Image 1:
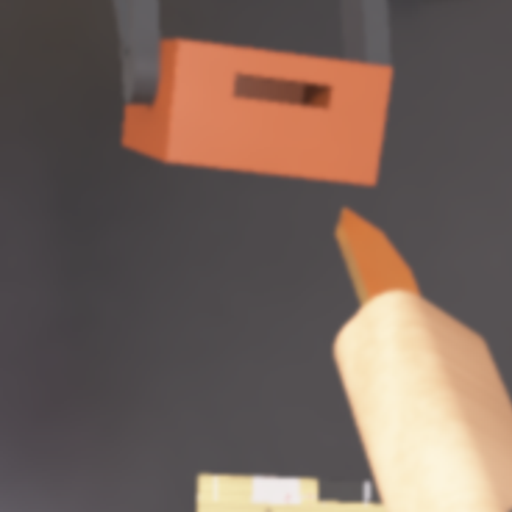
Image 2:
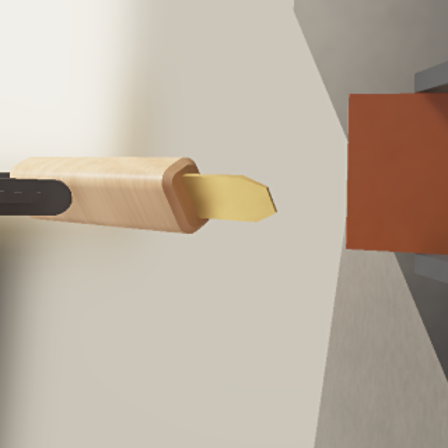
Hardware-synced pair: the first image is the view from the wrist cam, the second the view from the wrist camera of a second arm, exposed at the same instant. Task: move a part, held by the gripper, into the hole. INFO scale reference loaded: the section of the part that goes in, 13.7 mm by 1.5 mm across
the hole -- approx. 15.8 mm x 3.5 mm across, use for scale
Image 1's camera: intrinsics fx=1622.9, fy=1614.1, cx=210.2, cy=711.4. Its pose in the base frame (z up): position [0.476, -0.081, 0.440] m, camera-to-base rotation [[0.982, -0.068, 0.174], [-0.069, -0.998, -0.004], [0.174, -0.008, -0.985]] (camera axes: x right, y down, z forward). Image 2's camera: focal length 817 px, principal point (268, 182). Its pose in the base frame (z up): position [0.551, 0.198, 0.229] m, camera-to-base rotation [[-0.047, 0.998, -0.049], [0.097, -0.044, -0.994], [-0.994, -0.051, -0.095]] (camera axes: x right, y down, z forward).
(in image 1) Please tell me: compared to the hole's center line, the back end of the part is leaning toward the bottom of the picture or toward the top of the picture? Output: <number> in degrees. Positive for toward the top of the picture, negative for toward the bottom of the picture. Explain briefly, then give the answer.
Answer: Leading end at (362, 222)
50 mm back along its center line: (442, 434)
If it were straight, that would be at (475, 262)
The difference has a component of 178.6 px toward the bottom of the picture
At about 8.1 px/mm, that's 178.6 / 8.1 = 22.0 mm
Its back end leans asin(22.0 / 50) = 26° that way, so its leading end points toward the top of the picture
Answer: -26
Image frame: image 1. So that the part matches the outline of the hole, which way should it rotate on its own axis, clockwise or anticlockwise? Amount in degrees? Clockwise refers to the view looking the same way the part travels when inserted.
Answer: anticlockwise, 27 degrees
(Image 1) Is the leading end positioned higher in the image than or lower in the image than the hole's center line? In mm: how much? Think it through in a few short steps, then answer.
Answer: Leading end at (362, 222), hole at (282, 91)
Gap along the axis ≈ 23.9 mm
Pushed straight in, it lands at (321, 207)
Its miss has a component of 116.9 px toward the bottom of the picture
Scale that way ≈ 6.6 px/mm
Offset = 116.9 / 6.6 = 17.7 mm
Answer: lower, 17.7 mm
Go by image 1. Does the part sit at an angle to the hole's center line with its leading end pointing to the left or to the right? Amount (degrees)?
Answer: right, 1 degree
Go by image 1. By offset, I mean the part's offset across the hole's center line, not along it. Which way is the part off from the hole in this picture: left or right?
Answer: right
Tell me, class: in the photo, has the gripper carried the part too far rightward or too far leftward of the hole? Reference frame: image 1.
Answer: It has carried it too far rightward.
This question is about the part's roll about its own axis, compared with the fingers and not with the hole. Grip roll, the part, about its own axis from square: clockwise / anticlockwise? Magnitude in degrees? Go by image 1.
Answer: clockwise, 27 degrees
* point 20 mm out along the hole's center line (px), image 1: (313, 94)
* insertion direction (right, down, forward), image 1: [-0.19, -0.37, 0.91]
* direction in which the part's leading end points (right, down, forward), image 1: [-0.15, -0.74, 0.65]
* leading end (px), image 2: (271, 199)
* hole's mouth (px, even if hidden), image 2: (351, 170)
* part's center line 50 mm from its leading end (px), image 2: (149, 193)
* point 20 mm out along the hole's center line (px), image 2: (267, 168)
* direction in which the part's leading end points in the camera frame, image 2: [0.73, 0.02, -0.68]
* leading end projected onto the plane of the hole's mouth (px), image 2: (364, 203)
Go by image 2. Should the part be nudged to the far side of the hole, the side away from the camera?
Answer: No
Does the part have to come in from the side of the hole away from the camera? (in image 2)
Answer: Yes
